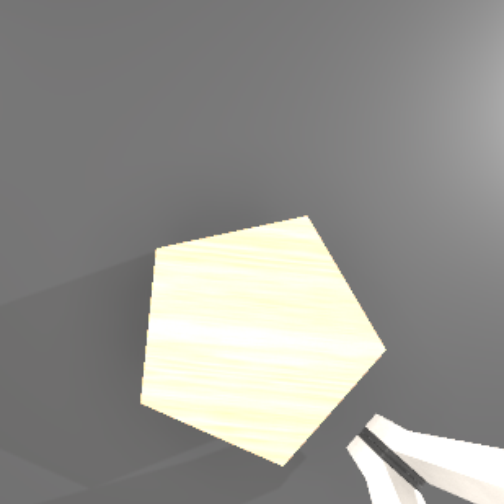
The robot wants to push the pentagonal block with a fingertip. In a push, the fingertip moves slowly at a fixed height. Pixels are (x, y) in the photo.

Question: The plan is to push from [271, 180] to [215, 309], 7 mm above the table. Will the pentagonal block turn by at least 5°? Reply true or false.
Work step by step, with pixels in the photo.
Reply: In the photo, it goes mostly down.
The center of mass is at [245, 326]. Projected to the push's height, it's at [240, 321].
The push's line passes left of the center of mass.
Pushing down, left of the center of mass, turns it counterclockwise.
Answer: true
